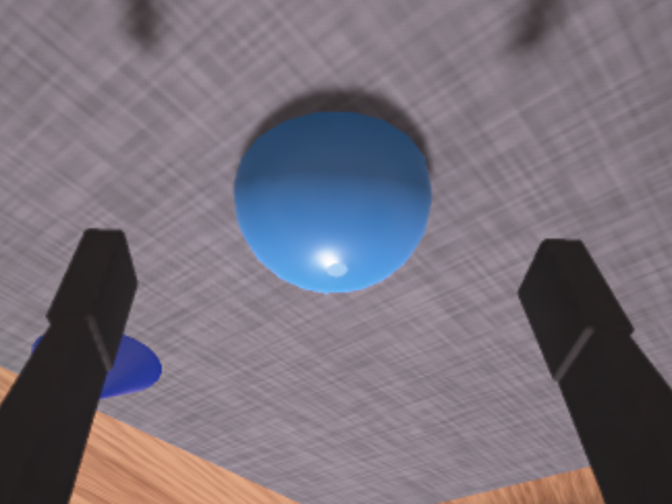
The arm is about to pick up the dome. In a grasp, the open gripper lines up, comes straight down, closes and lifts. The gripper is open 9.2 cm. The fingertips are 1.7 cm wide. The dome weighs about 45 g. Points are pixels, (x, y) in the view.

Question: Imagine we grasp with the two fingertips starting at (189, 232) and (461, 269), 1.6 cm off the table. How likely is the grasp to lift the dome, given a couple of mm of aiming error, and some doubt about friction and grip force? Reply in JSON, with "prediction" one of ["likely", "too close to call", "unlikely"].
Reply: {"prediction": "too close to call"}
